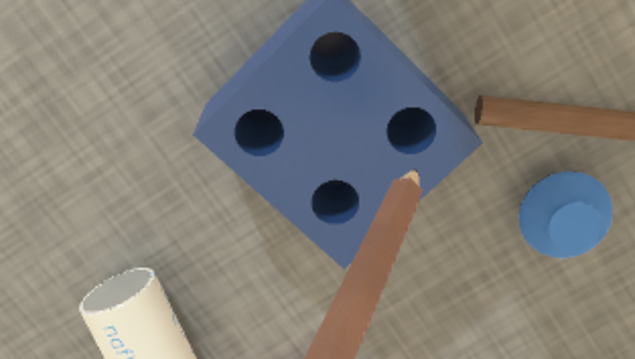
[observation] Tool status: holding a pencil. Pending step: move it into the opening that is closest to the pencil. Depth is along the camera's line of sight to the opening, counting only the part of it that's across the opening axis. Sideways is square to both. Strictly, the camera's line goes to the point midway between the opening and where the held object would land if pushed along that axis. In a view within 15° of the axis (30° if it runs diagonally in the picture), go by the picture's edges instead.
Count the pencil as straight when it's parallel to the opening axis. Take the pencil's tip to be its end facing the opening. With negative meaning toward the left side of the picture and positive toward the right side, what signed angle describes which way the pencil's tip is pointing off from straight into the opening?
+18°
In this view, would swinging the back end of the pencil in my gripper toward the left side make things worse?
Yes
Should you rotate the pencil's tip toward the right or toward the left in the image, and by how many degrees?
Toward the left, 18°
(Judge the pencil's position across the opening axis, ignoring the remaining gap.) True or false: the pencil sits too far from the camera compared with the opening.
False
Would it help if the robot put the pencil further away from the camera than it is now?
Yes
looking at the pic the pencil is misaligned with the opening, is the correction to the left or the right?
to the right
